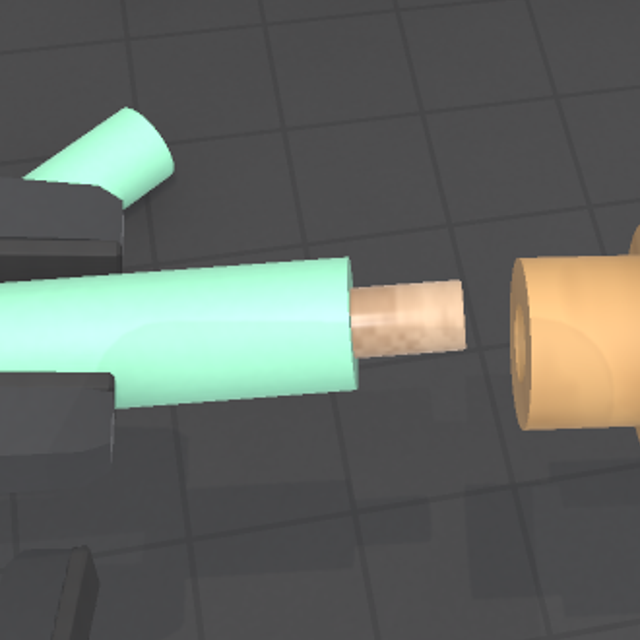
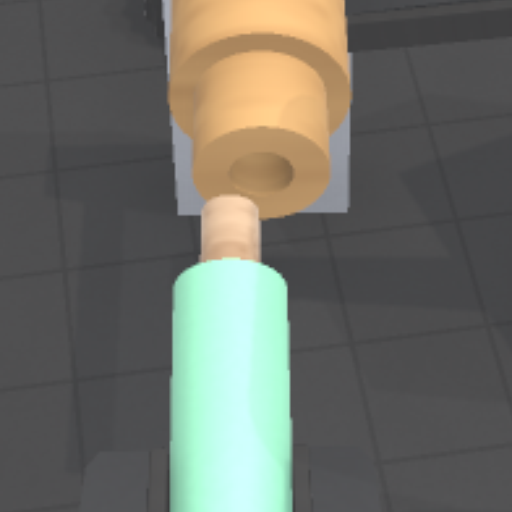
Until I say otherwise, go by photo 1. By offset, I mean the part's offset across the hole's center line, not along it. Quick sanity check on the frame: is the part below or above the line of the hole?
Above
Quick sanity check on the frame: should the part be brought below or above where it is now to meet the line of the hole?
Below
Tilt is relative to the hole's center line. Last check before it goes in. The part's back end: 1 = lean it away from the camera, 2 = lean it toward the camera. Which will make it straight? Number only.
2
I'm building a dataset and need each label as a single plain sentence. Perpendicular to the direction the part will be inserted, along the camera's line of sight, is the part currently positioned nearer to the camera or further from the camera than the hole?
It is positioned further from the camera.
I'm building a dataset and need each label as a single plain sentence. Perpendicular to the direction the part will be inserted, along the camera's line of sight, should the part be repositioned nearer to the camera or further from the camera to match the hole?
It should be repositioned nearer to the camera.
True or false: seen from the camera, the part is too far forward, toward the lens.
False
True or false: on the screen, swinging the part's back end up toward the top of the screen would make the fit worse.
False
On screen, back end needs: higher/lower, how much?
Higher, 3°
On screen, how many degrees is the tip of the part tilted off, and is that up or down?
3°, up
